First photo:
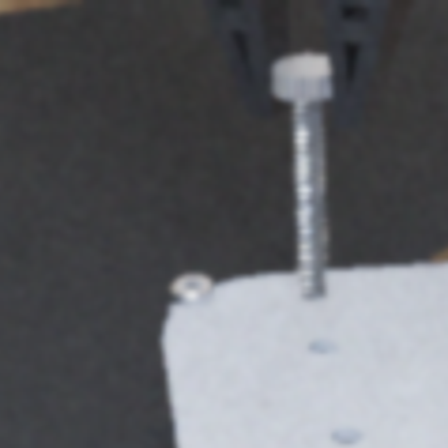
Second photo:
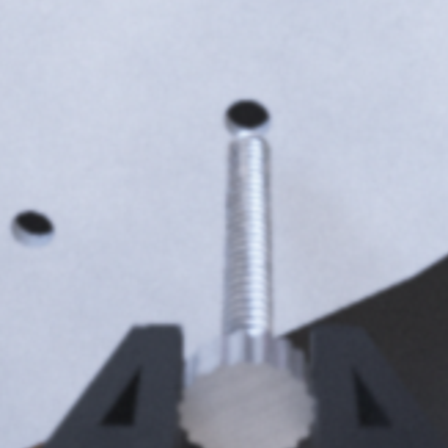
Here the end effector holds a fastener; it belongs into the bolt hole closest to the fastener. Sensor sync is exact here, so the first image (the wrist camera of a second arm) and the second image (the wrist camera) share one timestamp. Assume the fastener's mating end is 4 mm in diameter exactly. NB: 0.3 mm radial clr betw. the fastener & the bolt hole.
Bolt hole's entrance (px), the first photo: (323, 346)
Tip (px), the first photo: (313, 297)
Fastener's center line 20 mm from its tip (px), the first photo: (309, 160)
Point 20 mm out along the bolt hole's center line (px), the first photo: (324, 219)
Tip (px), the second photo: (248, 148)
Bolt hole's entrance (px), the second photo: (247, 120)
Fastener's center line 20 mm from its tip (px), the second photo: (247, 293)
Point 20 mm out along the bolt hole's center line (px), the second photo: (231, 238)
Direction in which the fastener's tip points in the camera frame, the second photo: [0.00, -0.54, 0.84]
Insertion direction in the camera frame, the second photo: [0.06, -0.49, 0.87]
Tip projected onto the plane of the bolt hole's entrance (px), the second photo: (254, 100)
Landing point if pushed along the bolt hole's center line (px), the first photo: (313, 352)

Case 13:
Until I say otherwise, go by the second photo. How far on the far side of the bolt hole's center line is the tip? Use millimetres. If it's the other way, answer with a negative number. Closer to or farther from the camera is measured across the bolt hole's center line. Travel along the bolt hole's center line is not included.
-2.2

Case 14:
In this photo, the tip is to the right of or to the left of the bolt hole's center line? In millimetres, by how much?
Right, 0.5 mm

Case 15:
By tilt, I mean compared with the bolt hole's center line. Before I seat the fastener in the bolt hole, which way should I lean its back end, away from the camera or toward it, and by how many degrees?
Toward the camera, by 2.7 degrees.

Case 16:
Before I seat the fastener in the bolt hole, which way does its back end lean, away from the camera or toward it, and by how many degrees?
Away from the camera, by 2.7 degrees.

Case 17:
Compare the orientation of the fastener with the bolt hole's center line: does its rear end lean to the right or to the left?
Right

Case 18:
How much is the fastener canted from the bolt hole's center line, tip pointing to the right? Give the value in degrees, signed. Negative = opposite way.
-3.7

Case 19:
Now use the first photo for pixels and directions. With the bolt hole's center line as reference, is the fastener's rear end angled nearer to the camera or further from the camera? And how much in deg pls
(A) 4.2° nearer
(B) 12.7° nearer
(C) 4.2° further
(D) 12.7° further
C

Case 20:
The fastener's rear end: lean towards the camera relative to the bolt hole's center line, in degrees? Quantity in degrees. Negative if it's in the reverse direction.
-4.2
